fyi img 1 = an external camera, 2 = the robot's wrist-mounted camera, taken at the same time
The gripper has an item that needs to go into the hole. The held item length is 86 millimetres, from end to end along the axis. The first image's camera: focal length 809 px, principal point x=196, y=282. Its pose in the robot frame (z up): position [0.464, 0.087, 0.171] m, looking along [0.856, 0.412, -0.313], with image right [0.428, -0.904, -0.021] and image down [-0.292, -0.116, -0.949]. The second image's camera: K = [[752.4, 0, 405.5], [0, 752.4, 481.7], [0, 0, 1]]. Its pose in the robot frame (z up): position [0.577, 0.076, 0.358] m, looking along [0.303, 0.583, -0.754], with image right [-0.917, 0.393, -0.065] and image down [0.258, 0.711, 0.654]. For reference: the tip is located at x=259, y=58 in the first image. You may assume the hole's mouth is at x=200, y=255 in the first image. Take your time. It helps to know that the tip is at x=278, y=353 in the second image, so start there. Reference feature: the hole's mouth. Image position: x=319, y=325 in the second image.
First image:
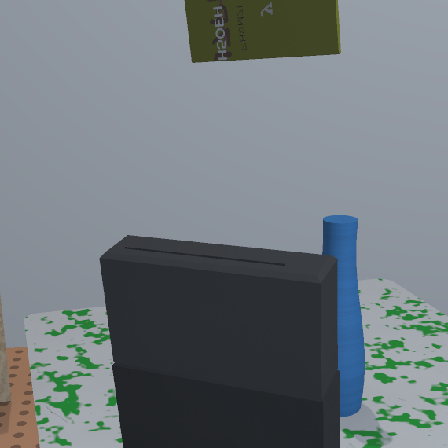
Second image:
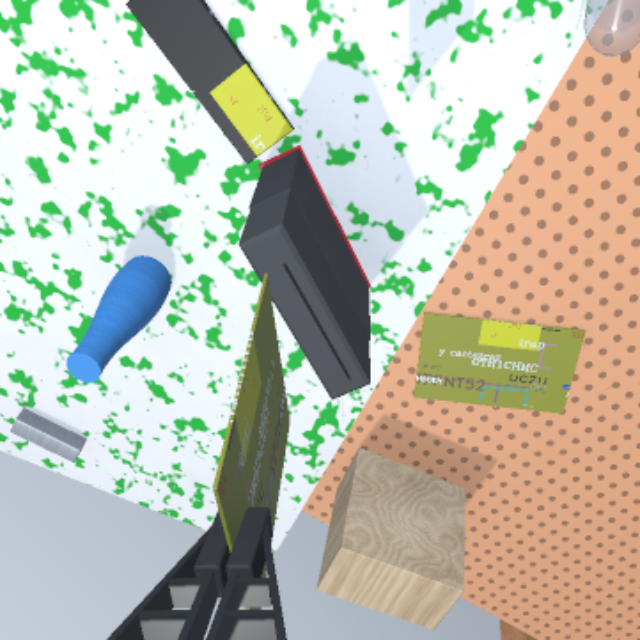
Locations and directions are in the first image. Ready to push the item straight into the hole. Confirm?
No. Tilt the item's back end 3° right and 6° towards the camera, pivoting on its tip. Twist it 23° counterclockwise, as seen from its back end. Shift the item 20.2 mm left and 8.8 mm away from the camera. Then guide it straight in.
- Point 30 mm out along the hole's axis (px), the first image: x=193, y=162
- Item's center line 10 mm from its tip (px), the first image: x=256, y=19
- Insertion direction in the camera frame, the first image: [0.07, 0.90, 0.42]
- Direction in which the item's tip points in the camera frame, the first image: [0.12, 0.94, 0.32]
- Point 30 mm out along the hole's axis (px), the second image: x=316, y=363
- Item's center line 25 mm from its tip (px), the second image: x=268, y=404
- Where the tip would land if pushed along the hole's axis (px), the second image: x=291, y=275
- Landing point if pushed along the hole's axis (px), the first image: x=268, y=263
